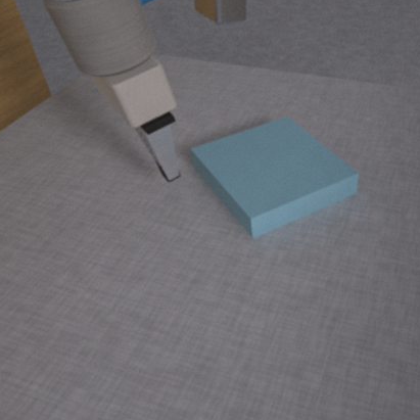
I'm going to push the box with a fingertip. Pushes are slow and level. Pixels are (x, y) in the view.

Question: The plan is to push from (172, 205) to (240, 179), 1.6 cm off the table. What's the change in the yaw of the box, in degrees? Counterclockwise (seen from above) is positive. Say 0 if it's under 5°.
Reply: 0
